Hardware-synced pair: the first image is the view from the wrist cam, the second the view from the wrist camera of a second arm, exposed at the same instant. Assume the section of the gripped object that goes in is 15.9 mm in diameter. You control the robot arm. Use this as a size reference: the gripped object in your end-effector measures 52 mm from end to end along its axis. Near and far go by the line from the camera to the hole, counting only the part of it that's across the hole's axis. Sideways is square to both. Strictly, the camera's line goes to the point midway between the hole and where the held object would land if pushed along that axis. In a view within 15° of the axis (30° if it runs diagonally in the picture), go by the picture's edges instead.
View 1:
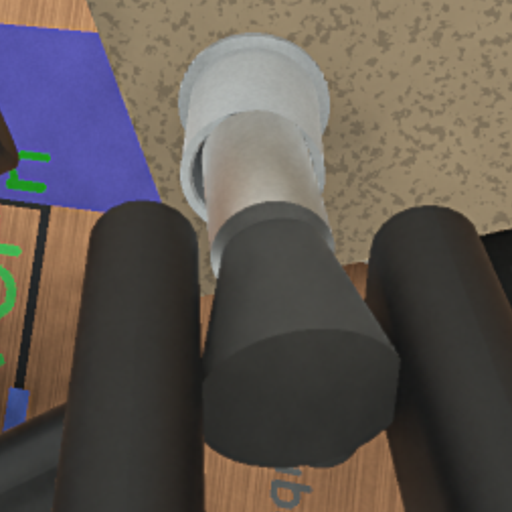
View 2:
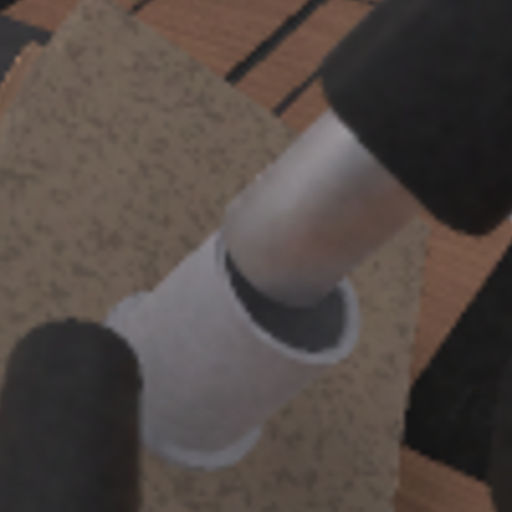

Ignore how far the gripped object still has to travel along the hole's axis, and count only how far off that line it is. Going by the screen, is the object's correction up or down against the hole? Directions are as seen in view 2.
The correction is down on the screen.
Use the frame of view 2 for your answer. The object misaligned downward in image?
No
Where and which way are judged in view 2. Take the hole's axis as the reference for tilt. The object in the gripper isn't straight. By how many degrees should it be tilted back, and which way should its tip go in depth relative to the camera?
6°, tip away from the camera
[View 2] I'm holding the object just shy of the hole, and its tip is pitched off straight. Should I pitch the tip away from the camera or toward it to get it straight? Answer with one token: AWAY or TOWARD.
AWAY
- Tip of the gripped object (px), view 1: (254, 155)
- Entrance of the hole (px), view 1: (252, 176)
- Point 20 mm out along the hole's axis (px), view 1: (250, 252)
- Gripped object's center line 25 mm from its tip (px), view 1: (272, 253)
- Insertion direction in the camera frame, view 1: [0.08, -0.39, 0.92]
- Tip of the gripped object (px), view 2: (271, 255)
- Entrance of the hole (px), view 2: (289, 284)
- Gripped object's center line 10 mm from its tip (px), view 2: (324, 206)
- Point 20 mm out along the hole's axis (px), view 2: (394, 192)
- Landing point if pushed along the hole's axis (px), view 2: (266, 259)
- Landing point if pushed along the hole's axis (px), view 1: (254, 152)
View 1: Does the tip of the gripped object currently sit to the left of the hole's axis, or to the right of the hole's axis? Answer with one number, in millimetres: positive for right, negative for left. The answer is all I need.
0.3
